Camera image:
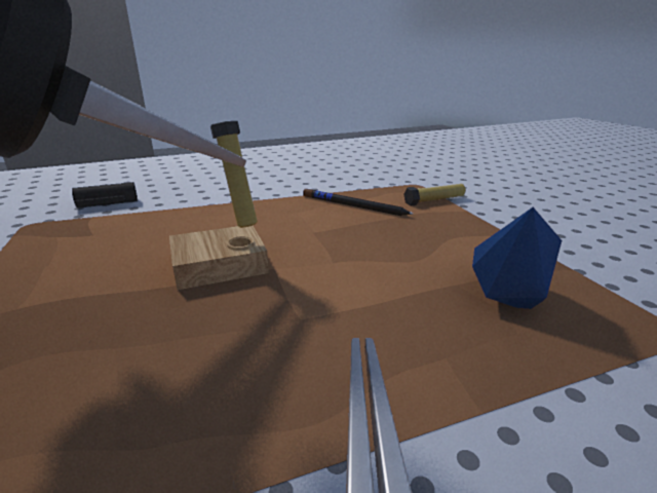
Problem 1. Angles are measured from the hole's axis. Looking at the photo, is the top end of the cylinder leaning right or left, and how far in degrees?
Left, 8°

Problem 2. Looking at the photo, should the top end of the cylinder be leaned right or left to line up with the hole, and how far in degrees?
Right, 8°

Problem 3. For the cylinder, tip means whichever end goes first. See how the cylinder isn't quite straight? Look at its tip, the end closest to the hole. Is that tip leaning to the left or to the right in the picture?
Right

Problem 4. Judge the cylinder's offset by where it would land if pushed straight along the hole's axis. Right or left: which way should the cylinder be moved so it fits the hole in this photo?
left

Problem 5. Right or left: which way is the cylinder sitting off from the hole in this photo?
right

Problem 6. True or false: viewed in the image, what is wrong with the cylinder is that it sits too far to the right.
True

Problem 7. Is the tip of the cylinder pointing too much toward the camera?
Yes

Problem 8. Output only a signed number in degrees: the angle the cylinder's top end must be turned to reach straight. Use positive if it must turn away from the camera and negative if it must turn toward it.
-16

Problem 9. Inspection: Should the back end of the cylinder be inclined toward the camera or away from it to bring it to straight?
The back end should be inclined 16° toward the camera.
